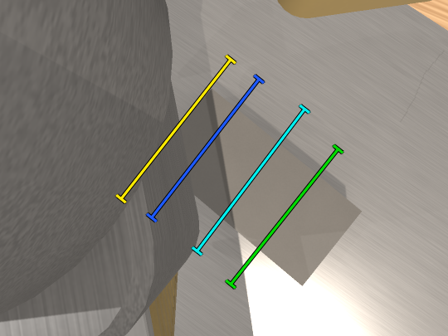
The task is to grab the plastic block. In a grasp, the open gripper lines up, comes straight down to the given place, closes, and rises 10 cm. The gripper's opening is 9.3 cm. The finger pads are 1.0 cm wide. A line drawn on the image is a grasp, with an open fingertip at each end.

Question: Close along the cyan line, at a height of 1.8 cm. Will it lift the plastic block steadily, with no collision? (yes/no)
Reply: yes
